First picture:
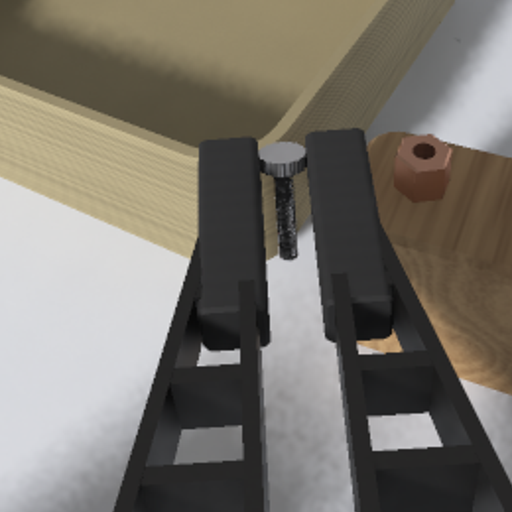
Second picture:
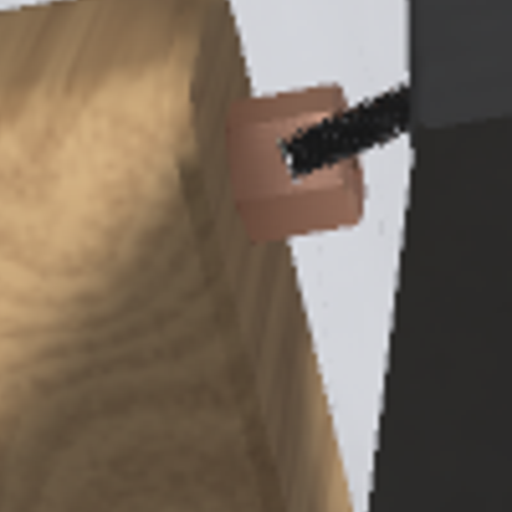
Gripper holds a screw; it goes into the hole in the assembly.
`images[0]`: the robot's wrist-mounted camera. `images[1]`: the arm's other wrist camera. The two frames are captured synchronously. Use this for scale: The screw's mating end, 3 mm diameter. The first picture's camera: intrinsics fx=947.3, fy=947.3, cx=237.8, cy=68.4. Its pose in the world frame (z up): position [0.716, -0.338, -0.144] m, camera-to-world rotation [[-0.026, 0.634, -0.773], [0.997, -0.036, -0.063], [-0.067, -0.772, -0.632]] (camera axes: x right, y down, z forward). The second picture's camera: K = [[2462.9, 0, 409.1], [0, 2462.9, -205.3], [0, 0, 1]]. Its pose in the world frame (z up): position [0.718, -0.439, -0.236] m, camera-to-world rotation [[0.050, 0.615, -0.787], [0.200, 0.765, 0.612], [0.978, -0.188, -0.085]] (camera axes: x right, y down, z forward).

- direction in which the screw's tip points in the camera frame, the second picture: [-0.91, 0.38, -0.15]
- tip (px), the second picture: [285, 161]
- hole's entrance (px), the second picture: [352, 152]
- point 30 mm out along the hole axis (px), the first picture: [435, 7]
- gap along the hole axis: 0.6 mm
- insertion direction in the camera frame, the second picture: [-0.98, 0.19, 0.08]
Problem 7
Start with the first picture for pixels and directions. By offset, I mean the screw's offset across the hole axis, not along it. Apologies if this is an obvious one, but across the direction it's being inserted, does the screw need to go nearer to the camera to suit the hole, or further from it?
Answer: further
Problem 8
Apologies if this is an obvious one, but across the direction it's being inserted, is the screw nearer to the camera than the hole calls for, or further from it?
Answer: nearer
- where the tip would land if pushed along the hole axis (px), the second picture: [275, 163]
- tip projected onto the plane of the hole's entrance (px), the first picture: [288, 258]
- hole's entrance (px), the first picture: [424, 151]
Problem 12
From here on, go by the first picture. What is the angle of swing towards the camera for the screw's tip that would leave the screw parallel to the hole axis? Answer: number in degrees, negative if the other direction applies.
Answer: -18
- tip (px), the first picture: [288, 255]
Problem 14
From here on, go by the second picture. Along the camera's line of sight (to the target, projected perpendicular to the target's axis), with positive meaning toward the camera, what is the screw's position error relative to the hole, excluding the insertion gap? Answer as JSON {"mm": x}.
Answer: {"mm": 32.4}
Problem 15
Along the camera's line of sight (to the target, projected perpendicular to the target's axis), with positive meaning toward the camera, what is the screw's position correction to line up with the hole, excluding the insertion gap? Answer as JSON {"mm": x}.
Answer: {"mm": -32.4}
